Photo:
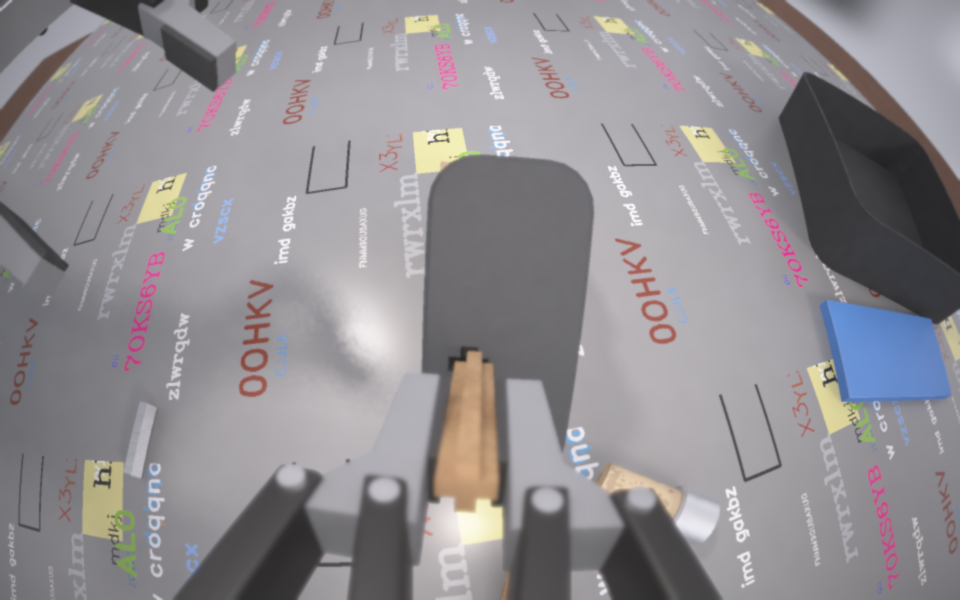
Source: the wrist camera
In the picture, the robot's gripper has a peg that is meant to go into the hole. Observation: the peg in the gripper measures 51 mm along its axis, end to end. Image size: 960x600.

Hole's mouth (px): (468, 365)
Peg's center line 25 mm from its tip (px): (470, 413)
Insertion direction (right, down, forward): [0.01, -0.22, 0.98]
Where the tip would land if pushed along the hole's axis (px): (473, 367)
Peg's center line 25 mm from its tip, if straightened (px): (470, 412)

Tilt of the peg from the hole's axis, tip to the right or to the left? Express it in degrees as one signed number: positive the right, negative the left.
0

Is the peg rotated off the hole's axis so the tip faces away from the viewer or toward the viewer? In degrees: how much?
0°

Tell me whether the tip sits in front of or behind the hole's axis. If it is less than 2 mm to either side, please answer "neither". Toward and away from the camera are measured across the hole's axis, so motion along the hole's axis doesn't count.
neither

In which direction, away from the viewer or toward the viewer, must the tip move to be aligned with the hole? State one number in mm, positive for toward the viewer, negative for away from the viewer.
0

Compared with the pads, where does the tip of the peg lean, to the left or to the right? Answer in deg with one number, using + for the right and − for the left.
0
